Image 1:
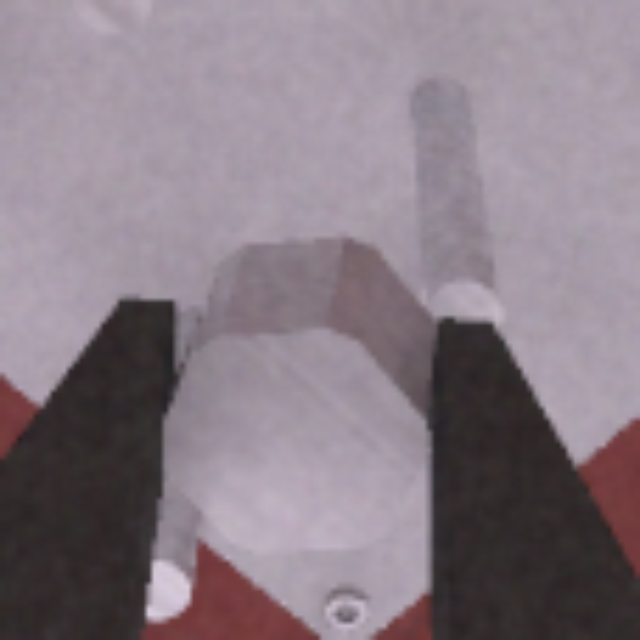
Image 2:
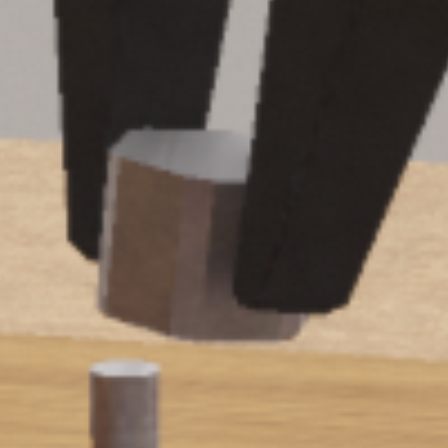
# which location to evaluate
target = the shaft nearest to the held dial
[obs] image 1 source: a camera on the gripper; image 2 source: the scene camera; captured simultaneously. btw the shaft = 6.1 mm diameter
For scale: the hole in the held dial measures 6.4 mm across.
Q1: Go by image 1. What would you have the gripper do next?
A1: Tilt the held dial's tail end 5 degrees to the right and 3 degrees toward the viewer, pivoting on its leading end. Move the held dial 11.4 mm to the right and 1.5 mm away from the viewer. Then push it straight on.
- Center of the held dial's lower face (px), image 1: (313, 344)
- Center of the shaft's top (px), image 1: (463, 316)
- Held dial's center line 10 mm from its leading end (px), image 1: (298, 414)
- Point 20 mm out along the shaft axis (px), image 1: (476, 444)
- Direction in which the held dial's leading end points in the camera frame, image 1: [0.08, -0.53, 0.84]
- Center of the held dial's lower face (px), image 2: (203, 314)
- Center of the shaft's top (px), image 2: (125, 368)
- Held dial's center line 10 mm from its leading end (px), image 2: (215, 200)
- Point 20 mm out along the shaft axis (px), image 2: (125, 143)
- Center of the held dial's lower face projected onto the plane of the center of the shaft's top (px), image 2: (203, 395)
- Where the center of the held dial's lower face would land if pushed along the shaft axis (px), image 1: (315, 302)
